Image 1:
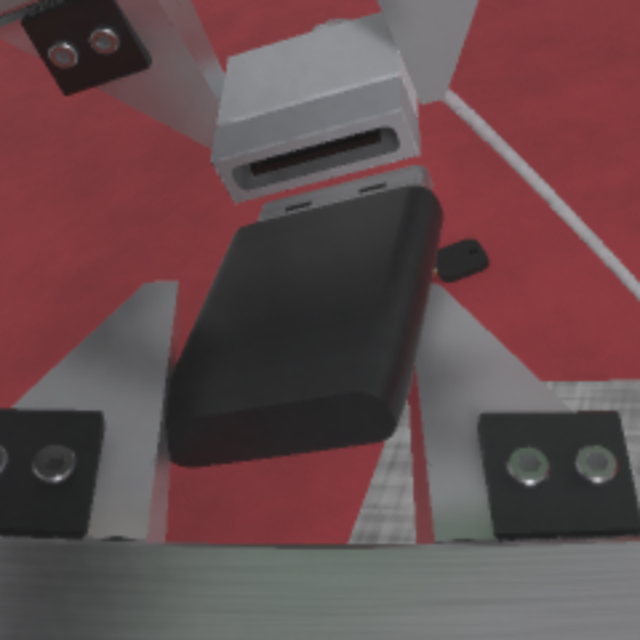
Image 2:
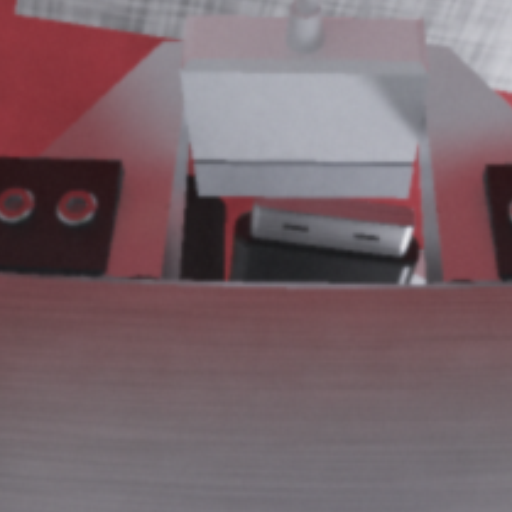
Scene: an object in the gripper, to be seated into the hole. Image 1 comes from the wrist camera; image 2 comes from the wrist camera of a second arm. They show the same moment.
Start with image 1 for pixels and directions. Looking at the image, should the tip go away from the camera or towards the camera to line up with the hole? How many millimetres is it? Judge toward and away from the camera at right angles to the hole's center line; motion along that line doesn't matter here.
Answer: Away, 1.9 mm
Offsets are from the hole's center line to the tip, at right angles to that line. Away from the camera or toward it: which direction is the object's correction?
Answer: Away from the camera.
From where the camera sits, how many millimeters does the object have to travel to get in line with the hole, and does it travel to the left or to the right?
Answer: 5.2 mm, to the left
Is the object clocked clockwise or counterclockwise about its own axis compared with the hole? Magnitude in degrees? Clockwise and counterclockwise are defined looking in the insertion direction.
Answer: Counterclockwise, 4 degrees
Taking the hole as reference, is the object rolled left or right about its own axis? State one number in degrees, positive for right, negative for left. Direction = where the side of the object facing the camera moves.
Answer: -4
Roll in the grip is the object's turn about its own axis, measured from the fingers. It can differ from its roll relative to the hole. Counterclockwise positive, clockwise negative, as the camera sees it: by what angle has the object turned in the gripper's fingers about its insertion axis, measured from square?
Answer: 25°
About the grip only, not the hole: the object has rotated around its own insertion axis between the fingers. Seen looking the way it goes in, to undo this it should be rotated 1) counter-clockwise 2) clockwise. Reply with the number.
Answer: 2
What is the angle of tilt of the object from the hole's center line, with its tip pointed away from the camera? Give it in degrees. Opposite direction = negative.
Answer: 6
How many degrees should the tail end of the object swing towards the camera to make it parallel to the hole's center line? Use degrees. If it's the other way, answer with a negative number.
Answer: -6
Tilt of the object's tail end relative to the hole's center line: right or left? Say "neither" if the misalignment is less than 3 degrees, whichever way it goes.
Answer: Left
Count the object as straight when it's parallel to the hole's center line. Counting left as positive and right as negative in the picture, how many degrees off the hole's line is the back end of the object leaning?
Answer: 10°
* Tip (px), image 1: (345, 195)
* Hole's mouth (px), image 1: (314, 159)
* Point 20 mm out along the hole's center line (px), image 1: (309, 243)
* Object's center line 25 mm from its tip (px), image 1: (312, 298)
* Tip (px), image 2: (335, 206)
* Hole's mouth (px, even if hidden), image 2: (303, 171)
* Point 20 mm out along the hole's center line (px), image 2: (302, 233)
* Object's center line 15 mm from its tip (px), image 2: (323, 259)
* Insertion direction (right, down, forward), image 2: [0.01, -0.63, -0.77]
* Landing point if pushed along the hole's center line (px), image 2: (337, 171)
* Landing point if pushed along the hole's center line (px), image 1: (346, 151)
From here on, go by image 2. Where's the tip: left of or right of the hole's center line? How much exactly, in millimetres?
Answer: Right, 5.5 mm
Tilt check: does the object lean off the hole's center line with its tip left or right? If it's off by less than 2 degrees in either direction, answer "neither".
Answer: Right
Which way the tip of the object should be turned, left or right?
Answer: It should be turned to the left.
